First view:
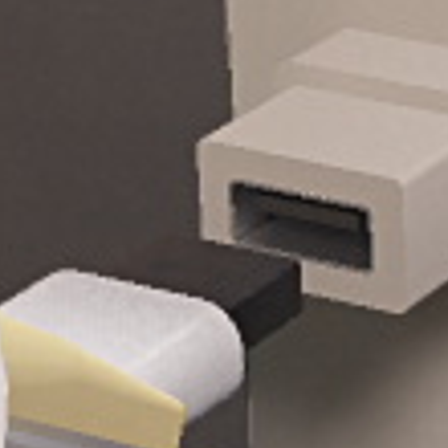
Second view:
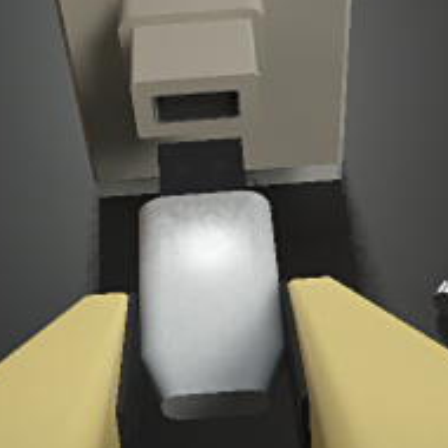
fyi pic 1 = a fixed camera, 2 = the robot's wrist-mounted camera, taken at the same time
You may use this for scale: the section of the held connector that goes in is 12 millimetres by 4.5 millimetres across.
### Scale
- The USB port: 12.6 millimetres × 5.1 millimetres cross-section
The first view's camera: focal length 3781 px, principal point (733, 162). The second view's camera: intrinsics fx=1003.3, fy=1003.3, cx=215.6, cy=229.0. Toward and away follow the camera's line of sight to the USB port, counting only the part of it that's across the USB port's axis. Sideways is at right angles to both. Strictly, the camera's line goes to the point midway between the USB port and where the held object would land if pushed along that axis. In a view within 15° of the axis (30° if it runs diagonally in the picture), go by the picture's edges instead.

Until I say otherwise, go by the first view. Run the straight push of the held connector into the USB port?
Yes. It's lined up and straight, so slide it straight in.
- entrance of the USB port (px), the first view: (301, 226)
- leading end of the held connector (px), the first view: (236, 271)
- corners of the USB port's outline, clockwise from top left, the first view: (231, 181), (369, 210), (371, 271), (235, 241)
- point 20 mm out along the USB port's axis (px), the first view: (151, 323)
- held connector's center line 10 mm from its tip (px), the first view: (160, 321)
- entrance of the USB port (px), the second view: (196, 106)
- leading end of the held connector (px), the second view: (200, 150)
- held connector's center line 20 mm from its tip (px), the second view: (207, 257)
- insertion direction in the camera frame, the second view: [-0.05, -0.76, 0.65]
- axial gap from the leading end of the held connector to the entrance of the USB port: 9.4 mm
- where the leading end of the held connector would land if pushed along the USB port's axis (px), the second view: (198, 106)
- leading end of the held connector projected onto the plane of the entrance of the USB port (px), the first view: (304, 227)
